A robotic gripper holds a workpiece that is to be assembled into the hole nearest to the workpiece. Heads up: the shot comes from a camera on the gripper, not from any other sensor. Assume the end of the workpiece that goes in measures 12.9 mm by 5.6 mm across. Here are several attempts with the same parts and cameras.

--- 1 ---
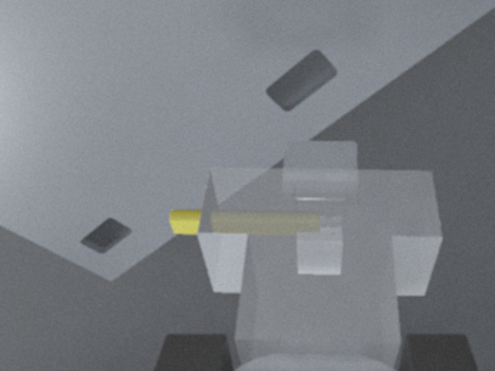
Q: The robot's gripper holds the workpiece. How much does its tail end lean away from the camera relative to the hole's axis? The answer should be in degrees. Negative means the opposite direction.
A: +3

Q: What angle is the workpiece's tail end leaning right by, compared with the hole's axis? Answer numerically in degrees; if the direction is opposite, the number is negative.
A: -4
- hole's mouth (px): (301, 82)
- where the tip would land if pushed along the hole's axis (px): (315, 88)
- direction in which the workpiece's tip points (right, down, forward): [0.02, -0.80, 0.59]

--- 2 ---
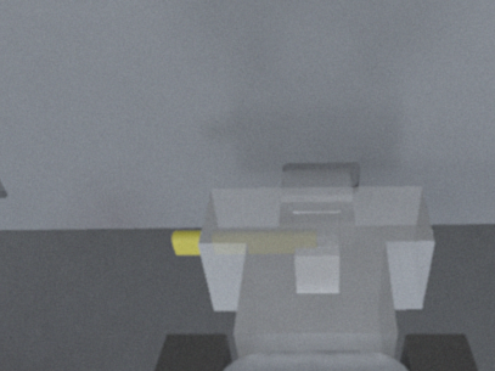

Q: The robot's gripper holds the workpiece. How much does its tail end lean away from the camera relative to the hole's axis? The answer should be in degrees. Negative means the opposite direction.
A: 0

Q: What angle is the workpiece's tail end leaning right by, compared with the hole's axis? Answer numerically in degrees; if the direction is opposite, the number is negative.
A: 0
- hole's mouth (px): (321, 178)
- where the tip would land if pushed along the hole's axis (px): (317, 179)
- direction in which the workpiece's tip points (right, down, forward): [0.00, -0.70, 0.71]

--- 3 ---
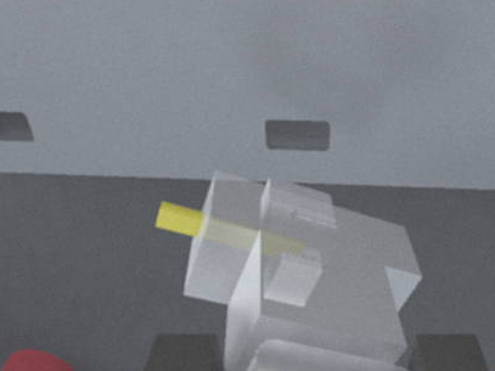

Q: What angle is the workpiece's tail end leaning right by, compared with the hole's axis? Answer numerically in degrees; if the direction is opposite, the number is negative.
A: +8
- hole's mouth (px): (297, 135)
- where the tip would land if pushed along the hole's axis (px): (304, 145)
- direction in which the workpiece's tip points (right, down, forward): [-0.08, -0.64, 0.76]

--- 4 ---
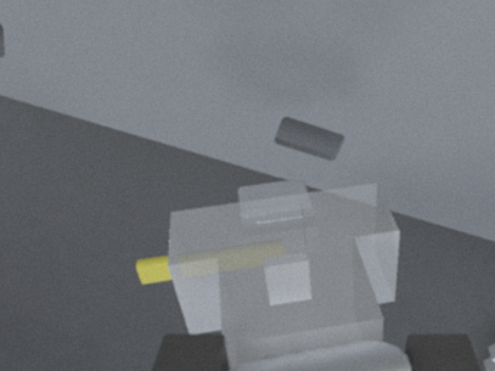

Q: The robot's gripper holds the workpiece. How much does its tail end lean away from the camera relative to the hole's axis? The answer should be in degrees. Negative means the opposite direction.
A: -5

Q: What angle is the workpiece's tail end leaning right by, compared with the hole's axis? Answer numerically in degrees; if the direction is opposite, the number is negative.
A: +10
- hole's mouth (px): (309, 139)
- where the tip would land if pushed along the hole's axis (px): (277, 139)
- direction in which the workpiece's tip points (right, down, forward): [-0.18, -0.65, 0.74]

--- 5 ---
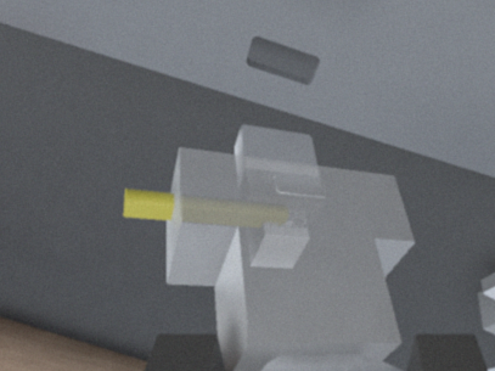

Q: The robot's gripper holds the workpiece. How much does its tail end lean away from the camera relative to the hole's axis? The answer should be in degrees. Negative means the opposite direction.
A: +2

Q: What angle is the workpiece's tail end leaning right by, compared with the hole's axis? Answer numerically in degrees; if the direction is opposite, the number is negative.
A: +13
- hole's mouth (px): (282, 61)
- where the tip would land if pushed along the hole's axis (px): (286, 54)
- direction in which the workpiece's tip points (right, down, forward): [-0.16, -0.84, 0.53]

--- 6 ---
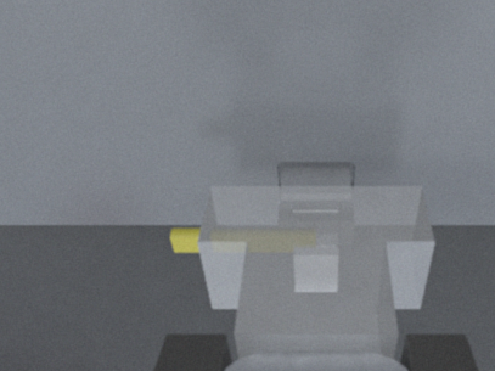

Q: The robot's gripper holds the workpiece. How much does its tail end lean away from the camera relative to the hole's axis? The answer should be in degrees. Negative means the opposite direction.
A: 0

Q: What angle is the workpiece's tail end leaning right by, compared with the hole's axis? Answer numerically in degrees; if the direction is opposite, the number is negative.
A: 0
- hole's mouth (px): (316, 177)
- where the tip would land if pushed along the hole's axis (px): (316, 177)
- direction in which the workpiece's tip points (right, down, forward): [0.00, -0.71, 0.70]

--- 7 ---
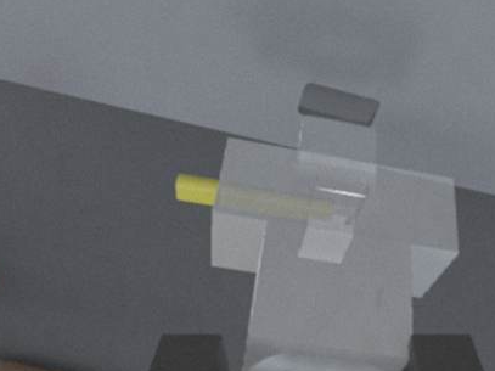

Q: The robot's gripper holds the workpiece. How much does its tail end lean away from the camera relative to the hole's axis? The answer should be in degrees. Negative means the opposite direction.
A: +7

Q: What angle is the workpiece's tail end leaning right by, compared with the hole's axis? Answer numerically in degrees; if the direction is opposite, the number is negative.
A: -2
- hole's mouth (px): (338, 107)
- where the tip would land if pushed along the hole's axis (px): (338, 99)
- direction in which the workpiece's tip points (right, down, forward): [0.08, -0.86, 0.50]

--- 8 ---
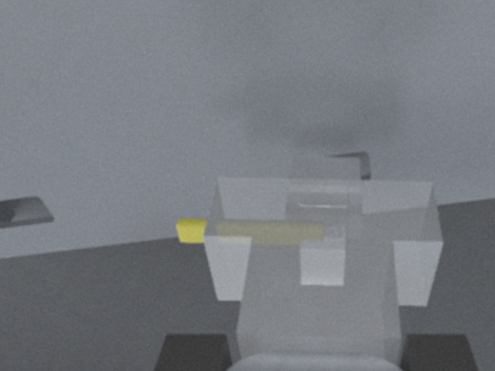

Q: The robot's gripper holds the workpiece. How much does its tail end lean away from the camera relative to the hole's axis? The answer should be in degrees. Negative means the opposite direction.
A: +4

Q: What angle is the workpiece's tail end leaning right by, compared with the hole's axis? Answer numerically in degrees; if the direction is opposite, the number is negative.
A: -2
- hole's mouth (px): (333, 171)
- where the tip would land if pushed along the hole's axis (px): (325, 151)
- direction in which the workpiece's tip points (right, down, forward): [0.04, -0.75, 0.66]
